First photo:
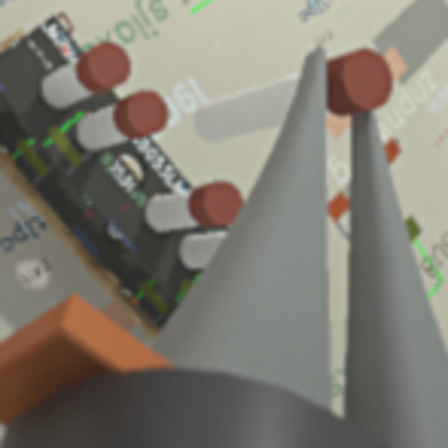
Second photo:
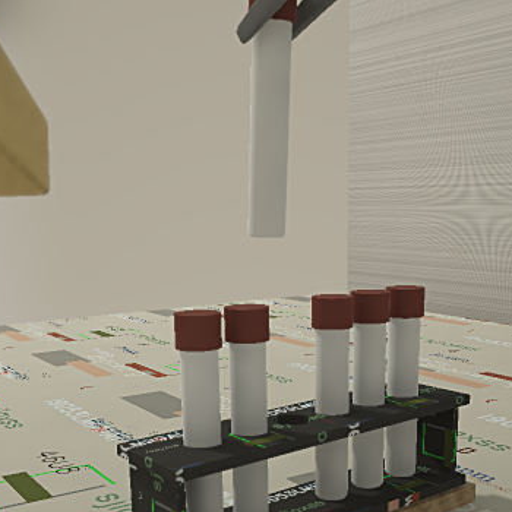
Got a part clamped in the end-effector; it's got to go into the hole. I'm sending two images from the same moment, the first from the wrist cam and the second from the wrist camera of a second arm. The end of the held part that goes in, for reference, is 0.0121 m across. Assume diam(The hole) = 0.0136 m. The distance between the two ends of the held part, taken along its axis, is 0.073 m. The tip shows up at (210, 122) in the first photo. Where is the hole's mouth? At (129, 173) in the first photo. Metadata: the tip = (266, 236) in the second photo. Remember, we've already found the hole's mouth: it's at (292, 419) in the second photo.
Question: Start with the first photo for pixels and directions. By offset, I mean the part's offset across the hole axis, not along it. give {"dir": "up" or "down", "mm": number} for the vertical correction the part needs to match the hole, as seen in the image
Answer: {"dir": "down", "mm": 8.4}

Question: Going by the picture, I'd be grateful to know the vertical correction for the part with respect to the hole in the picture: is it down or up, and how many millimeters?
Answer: Down, 8.4 mm

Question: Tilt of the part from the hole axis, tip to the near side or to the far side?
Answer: Far side

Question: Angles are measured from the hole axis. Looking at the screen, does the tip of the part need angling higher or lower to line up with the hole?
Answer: Lower

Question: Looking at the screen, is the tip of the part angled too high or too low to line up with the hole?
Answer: Too high
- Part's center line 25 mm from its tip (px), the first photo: (255, 110)
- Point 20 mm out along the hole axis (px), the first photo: (155, 166)
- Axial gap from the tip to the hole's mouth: 62.3 mm
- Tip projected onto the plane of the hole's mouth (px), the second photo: (269, 422)
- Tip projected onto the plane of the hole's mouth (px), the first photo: (119, 151)

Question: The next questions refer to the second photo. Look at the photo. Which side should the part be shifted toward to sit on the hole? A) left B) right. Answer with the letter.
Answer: B

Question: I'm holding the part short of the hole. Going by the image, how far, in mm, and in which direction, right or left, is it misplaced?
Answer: 7.8 mm, left
